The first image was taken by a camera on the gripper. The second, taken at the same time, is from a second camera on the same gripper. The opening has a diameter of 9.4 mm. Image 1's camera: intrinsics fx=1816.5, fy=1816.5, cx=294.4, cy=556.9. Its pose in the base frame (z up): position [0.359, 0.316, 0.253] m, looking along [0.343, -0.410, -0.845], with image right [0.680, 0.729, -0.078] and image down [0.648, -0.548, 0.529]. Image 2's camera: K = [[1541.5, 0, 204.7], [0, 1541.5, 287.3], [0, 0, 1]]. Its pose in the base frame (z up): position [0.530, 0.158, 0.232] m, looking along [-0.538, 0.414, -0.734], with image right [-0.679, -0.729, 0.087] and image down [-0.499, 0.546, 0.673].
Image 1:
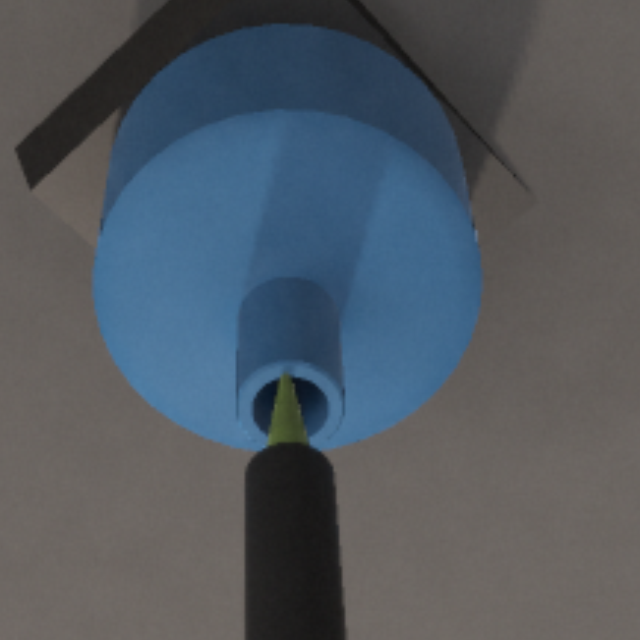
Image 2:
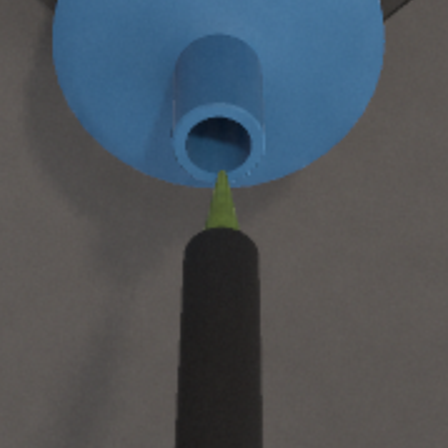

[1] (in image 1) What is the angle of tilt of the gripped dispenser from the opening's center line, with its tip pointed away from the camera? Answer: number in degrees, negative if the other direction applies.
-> 0
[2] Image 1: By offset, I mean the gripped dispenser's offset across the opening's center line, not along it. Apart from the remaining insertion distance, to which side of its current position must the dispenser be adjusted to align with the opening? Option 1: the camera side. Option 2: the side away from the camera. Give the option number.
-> 2
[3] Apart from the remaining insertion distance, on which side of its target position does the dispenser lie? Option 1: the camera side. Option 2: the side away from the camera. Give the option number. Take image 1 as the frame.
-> 1
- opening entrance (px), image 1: (290, 409)
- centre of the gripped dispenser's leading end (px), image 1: (285, 377)
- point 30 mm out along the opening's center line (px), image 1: (293, 562)
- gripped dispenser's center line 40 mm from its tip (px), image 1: (293, 590)
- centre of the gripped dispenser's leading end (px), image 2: (222, 174)
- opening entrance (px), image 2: (218, 145)
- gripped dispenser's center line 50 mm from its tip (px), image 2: (219, 403)
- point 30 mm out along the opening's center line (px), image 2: (218, 271)
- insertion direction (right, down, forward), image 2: [0.01, -0.60, 0.80]
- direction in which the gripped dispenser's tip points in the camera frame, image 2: [0.02, -0.59, 0.80]
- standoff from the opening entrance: 0 mm
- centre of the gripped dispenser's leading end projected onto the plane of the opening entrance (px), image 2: (222, 173)
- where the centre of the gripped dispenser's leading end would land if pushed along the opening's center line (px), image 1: (285, 376)
